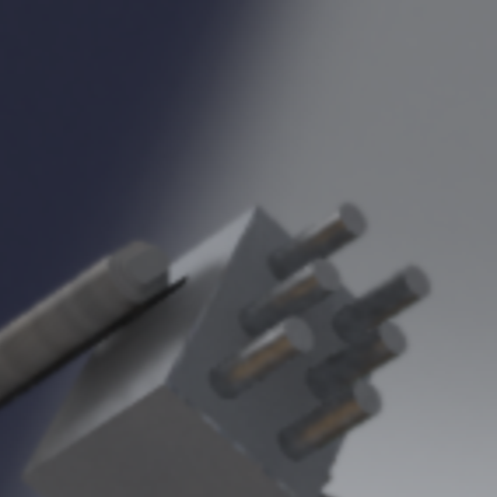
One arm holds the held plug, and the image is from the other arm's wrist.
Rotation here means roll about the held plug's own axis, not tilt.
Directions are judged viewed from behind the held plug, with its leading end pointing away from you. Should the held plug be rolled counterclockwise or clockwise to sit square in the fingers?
counterclockwise
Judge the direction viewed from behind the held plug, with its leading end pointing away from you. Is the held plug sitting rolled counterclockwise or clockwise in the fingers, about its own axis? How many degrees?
19° clockwise
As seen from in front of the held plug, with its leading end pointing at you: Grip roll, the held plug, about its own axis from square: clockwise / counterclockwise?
counterclockwise
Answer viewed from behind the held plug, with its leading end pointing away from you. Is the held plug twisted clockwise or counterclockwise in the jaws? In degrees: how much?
19° clockwise
